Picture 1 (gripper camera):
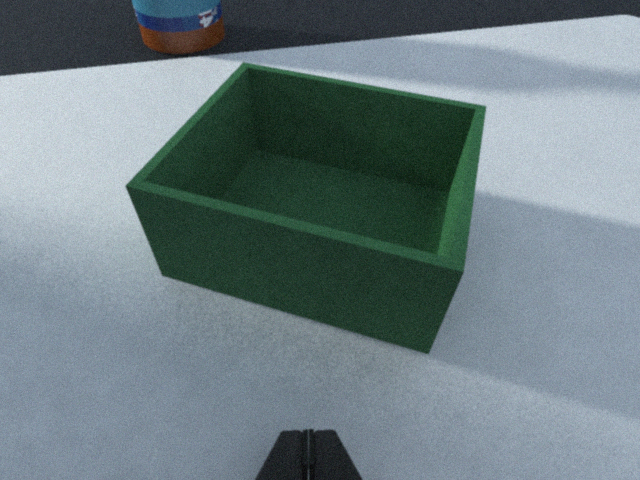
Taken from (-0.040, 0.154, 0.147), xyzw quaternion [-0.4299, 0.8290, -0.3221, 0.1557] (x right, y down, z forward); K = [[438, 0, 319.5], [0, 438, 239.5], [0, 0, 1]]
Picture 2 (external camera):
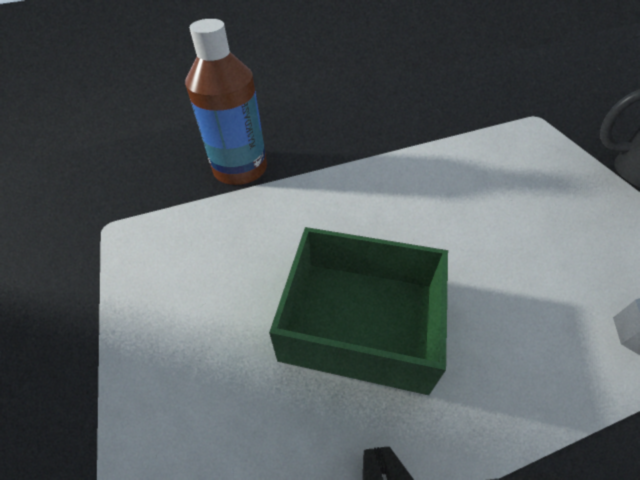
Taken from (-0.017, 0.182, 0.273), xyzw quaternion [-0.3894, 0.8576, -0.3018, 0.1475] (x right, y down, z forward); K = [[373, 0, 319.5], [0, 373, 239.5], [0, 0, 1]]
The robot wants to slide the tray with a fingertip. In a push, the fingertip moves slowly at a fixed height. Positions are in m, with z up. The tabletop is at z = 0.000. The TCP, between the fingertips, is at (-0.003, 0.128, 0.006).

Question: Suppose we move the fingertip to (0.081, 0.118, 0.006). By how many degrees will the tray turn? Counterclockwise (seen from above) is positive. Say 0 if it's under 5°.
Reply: -16

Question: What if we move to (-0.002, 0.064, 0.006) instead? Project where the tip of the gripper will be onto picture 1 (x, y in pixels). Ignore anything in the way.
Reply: (452, 331)
